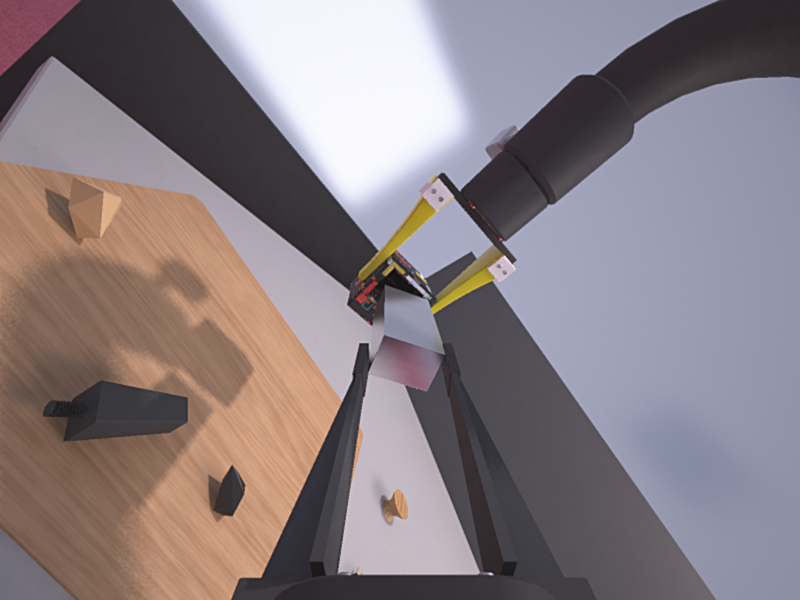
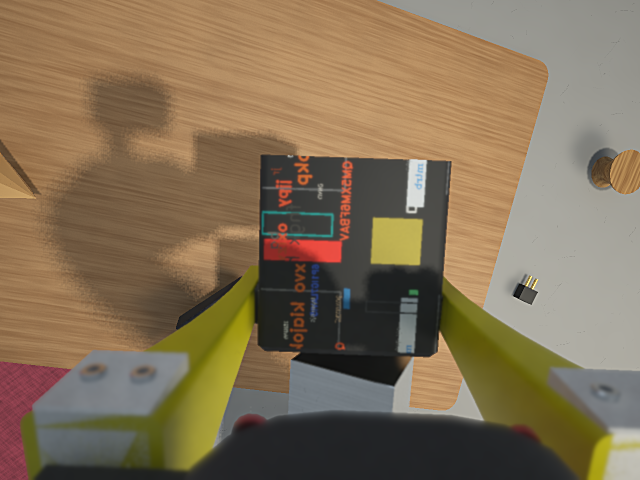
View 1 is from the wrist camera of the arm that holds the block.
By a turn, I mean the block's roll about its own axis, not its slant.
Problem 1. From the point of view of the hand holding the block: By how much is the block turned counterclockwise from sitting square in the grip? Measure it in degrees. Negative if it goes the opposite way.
-21

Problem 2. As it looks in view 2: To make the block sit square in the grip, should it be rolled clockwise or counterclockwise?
Clockwise

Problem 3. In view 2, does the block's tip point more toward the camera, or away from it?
Toward

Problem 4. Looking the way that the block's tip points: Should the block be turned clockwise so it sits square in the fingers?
No
